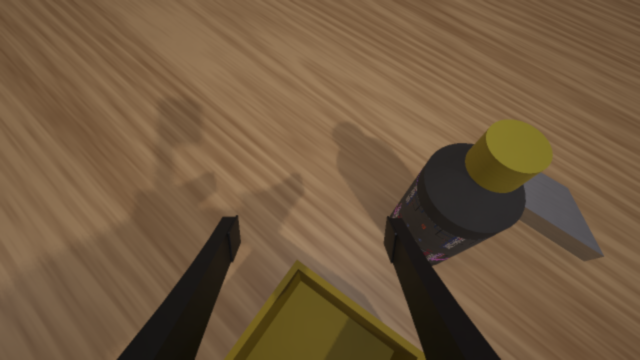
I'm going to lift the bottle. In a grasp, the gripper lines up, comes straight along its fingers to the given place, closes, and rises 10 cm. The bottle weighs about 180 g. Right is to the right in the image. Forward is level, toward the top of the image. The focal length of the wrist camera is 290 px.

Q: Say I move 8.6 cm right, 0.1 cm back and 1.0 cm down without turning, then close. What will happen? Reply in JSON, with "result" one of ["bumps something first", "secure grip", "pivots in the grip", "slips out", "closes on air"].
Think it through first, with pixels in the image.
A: Open fingertips: (421, 238) and (554, 239)
Their height above the table: 9.5 cm
Way in: clear.
Between the pads: nothing. They close 0.5 cm short of it.
Answer: {"result": "closes on air"}

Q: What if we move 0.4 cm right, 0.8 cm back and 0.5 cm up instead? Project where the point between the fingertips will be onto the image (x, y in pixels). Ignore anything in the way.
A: (321, 244)

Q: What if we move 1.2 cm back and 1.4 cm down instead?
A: (312, 262)

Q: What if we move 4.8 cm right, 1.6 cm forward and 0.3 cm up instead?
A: (414, 195)

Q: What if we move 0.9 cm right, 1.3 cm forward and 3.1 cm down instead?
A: (329, 223)

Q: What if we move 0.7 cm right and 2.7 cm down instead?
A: (325, 244)

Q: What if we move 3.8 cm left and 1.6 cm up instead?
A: (218, 216)

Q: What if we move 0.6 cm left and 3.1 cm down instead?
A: (301, 246)

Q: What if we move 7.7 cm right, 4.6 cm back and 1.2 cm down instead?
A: (490, 343)
